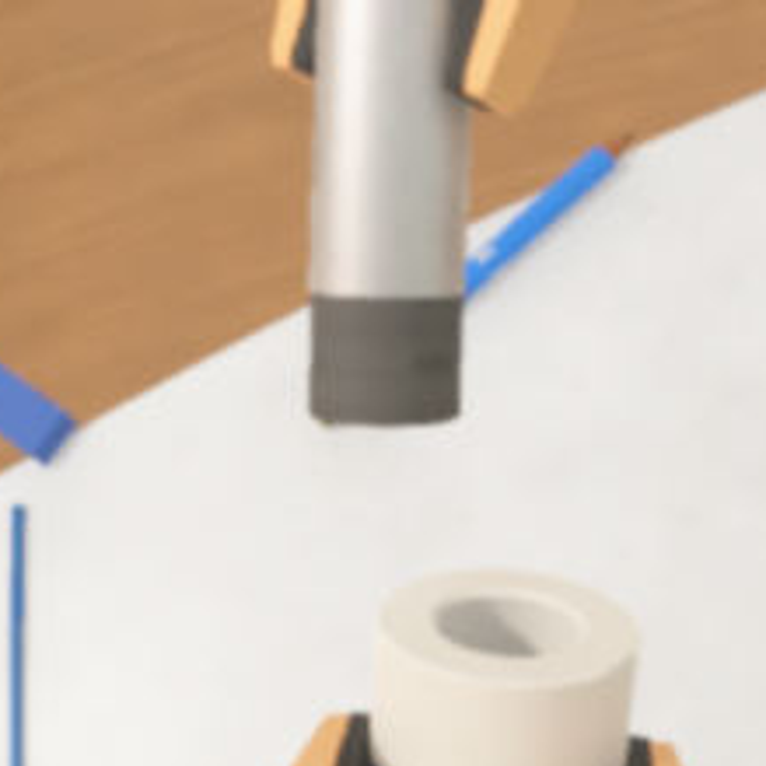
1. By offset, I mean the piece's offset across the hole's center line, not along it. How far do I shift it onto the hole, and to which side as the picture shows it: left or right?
14 mm to the right

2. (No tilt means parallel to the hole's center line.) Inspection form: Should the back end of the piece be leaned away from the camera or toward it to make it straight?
The back end should be leaned 11° toward the camera.

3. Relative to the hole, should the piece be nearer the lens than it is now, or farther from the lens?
Farther

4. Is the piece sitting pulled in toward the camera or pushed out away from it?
Pulled in toward the camera, 8 mm.

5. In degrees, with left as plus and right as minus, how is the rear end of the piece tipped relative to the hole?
+2°
